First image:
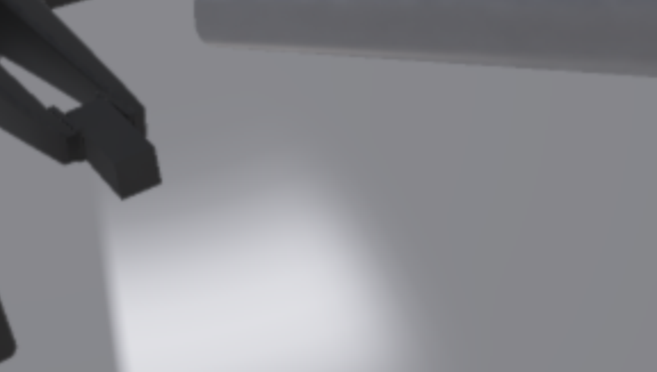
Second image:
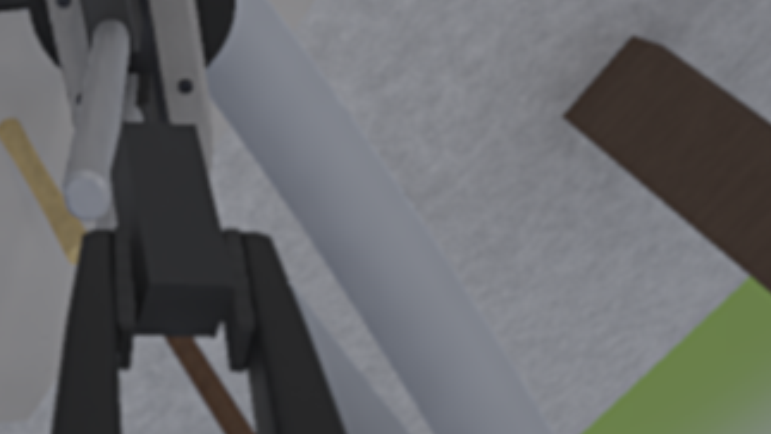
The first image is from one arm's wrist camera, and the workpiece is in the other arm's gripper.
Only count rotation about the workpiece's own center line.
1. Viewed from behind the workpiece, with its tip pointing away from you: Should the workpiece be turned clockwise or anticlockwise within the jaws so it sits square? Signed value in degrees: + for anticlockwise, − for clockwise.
7
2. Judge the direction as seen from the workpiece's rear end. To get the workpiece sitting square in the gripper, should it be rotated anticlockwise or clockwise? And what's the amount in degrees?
7° anticlockwise
